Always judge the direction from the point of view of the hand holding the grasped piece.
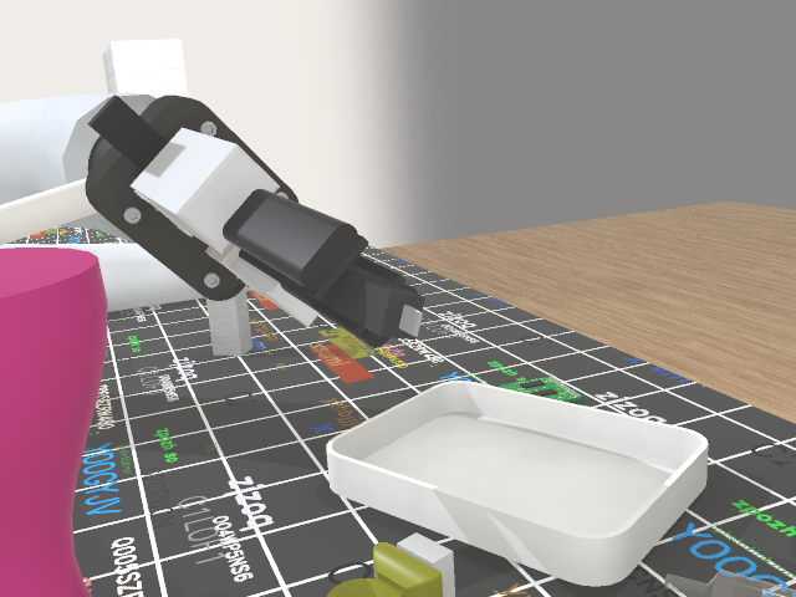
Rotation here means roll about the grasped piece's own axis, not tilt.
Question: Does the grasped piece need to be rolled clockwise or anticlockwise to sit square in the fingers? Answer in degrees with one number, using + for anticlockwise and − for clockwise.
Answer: 31
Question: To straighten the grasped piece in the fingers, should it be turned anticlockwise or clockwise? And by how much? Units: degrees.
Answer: 31° anticlockwise
